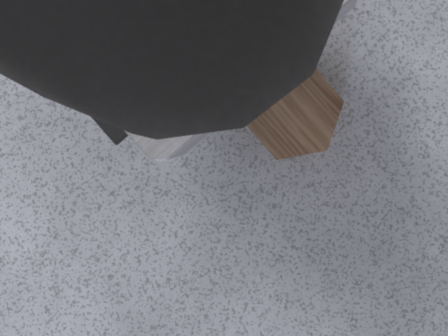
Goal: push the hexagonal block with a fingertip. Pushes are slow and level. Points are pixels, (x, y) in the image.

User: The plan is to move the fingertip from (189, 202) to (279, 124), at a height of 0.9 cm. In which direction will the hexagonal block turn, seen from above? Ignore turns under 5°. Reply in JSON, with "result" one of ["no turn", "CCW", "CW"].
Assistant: {"result": "no turn"}
